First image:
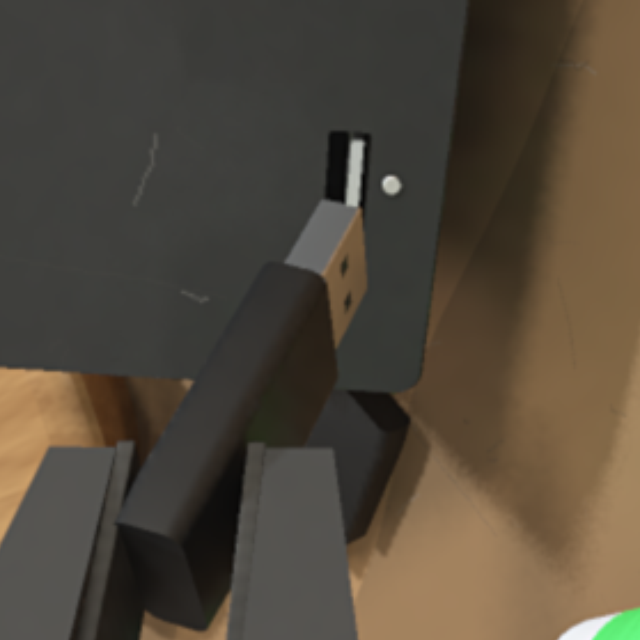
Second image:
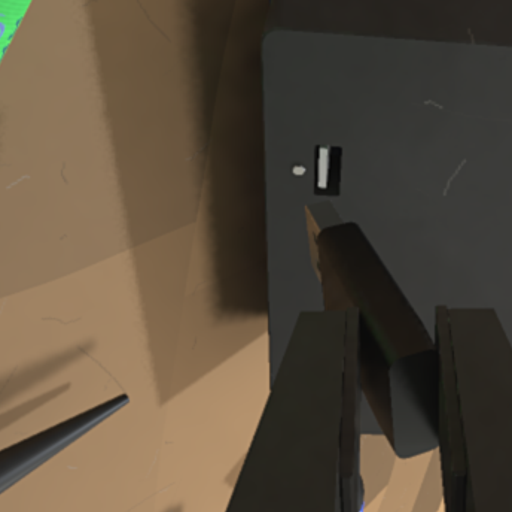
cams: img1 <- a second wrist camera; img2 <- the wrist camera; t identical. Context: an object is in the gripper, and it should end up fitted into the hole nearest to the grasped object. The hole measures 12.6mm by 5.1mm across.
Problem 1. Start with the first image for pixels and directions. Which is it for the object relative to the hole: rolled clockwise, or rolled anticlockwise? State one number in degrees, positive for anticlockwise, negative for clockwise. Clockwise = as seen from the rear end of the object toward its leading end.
+5
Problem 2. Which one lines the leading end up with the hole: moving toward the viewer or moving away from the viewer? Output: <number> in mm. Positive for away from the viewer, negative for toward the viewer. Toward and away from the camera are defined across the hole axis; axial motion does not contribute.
0.0
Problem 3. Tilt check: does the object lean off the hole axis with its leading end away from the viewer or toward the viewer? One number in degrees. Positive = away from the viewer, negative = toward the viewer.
-17
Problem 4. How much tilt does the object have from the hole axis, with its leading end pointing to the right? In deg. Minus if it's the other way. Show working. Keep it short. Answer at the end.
Leading end at x=345, y=244
30 mm back along its center line: x=229, y=456
If it were straight, that would be at x=342, y=407
The difference has a component of 115.5 px to the left
At about 11.08 px/mm, that's 115.5 / 11.08 = 10.4 mm
Its rear end leans asin(10.4 / 30) = 20° that way, so its leading end points to the right
Answer: +20
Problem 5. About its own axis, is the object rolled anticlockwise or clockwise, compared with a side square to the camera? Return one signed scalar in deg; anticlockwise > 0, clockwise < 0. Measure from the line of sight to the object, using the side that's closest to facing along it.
+24
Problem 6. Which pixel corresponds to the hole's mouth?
x=346, y=181
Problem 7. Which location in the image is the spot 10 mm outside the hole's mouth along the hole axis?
x=346, y=220
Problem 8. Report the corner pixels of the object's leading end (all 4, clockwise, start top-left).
x=321, y=197, x=361, y=206, x=368, y=287, x=330, y=279
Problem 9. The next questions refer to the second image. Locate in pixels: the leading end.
x=320, y=232
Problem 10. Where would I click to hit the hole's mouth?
x=327, y=171
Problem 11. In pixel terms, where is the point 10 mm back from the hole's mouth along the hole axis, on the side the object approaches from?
x=323, y=209
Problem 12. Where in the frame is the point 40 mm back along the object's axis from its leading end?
x=405, y=384
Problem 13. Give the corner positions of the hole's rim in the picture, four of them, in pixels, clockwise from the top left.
x=314, y=144, x=342, y=146, x=339, y=196, x=313, y=195
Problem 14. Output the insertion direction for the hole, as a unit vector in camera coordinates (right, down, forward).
[0.02, -0.63, 0.78]
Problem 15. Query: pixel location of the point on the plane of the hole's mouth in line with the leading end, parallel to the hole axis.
x=327, y=171
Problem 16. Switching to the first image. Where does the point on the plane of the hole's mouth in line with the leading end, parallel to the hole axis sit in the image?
x=347, y=181
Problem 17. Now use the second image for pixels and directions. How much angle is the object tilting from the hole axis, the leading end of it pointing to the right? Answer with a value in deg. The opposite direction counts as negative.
-19
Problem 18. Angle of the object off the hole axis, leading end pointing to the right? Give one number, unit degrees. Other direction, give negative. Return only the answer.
-19
